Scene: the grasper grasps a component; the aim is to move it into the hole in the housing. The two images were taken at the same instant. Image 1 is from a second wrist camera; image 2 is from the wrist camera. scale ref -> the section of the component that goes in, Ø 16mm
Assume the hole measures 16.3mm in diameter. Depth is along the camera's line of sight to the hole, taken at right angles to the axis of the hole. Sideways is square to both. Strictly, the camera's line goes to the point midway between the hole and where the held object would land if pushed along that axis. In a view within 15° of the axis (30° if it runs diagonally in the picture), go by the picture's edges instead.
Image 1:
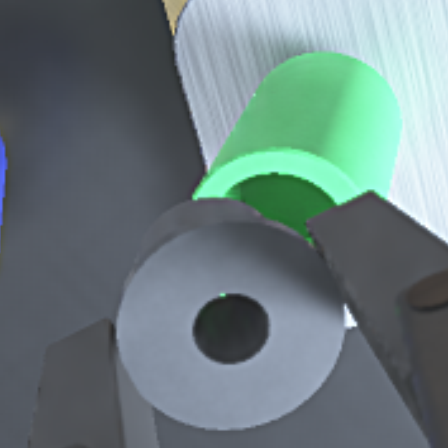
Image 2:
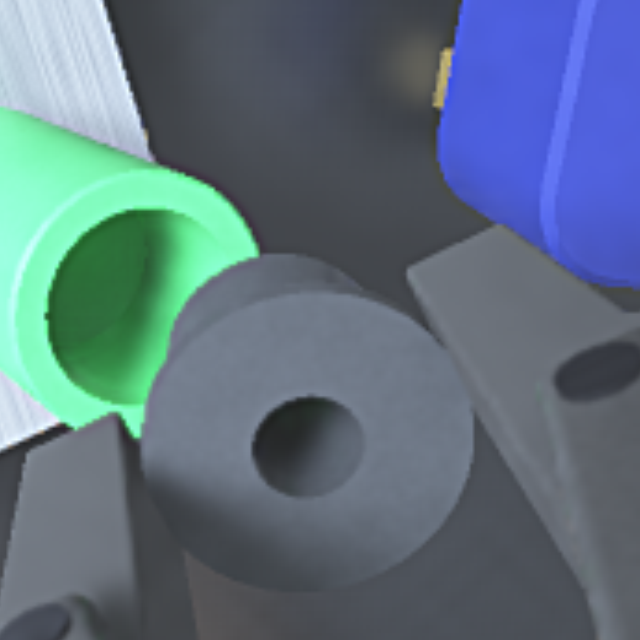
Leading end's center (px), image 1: (209, 267)
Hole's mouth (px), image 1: (278, 238)
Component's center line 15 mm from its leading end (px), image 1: (229, 325)
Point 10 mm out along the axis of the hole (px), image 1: (262, 276)
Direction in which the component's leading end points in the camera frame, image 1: [-0.02, -0.37, 0.93]
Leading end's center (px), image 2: (274, 355)
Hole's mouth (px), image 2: (141, 307)
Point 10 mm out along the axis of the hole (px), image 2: (195, 339)
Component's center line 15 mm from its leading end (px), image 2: (305, 441)
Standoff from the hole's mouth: 12.1 mm
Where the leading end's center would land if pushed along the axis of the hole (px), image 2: (204, 316)
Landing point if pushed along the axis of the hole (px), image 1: (231, 222)
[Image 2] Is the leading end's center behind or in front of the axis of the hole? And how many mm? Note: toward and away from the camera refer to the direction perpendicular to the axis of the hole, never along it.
Behind, 5.3 mm
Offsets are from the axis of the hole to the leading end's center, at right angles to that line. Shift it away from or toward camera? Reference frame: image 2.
Toward
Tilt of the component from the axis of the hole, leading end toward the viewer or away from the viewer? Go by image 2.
Away
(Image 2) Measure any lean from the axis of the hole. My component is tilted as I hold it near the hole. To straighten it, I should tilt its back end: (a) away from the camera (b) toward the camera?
a
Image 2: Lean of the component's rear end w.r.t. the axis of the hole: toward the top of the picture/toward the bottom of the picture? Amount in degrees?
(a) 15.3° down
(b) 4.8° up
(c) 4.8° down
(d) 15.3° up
a
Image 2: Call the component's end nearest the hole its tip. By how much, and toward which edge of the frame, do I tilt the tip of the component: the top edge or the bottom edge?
15.3° toward the bottom edge
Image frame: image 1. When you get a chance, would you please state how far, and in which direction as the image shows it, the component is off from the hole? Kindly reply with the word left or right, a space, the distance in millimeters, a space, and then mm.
left 5.6 mm
